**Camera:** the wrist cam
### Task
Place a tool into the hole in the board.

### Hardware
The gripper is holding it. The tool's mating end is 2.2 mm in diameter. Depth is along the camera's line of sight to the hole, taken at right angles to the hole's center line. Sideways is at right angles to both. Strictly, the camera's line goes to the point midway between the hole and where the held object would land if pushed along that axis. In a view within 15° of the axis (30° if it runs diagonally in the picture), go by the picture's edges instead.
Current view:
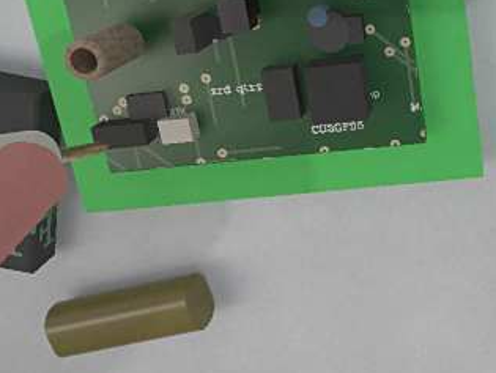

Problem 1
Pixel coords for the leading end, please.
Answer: (109, 145)

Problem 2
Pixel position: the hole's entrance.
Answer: (83, 61)

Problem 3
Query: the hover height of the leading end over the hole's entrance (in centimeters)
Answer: 0.2

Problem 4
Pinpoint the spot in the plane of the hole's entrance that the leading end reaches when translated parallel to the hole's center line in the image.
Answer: (116, 140)

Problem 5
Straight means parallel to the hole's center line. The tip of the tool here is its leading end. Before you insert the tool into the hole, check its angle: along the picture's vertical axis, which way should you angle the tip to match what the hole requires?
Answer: Up

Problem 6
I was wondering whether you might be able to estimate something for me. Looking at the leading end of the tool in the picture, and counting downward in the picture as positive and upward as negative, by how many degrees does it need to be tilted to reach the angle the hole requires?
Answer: -16°

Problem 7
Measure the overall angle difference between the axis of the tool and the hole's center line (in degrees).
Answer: 18
